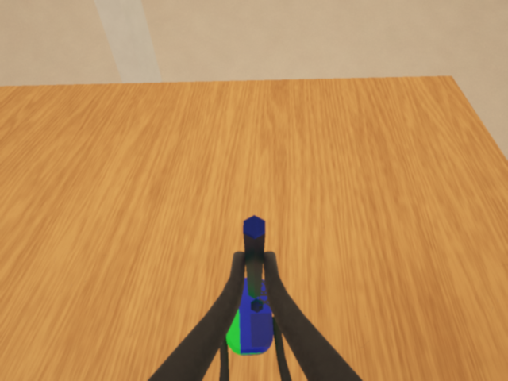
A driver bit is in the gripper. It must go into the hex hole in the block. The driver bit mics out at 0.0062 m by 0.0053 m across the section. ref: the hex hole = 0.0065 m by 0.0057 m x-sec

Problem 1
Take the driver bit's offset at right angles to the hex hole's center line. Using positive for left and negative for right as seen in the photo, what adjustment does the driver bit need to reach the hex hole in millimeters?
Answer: -1 mm

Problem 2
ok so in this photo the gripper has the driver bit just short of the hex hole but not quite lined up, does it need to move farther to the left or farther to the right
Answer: farther to the right

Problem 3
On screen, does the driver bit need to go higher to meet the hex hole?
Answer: No
